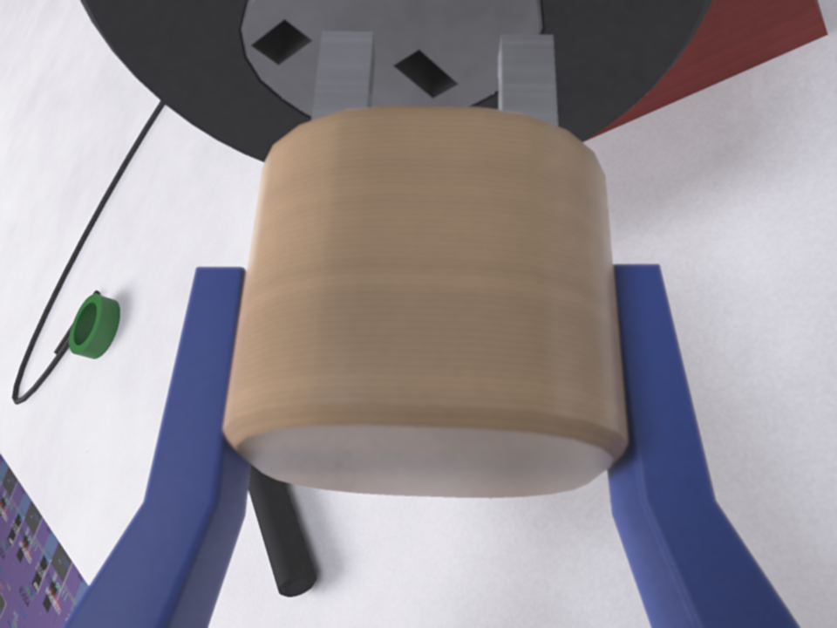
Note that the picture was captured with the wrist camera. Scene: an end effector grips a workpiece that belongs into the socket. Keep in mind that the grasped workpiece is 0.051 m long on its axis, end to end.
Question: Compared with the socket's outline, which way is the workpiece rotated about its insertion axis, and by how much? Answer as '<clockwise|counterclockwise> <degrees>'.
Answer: clockwise 39.5
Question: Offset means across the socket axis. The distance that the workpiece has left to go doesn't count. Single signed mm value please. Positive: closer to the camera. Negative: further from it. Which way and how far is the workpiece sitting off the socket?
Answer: -5.1
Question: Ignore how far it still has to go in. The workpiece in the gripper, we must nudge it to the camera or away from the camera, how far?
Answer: To the camera, 5.1 mm.
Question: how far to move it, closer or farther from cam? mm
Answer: closer, 5.1 mm
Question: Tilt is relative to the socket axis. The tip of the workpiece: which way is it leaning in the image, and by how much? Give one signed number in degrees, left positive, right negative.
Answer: -1.7°
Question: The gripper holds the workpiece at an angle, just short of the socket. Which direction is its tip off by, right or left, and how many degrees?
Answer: Right, 1.7 degrees
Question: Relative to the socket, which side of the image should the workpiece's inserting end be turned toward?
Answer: Left
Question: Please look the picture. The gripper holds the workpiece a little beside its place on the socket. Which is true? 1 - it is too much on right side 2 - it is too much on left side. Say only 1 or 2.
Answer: 1
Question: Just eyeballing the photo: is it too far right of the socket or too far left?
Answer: It's too far right.
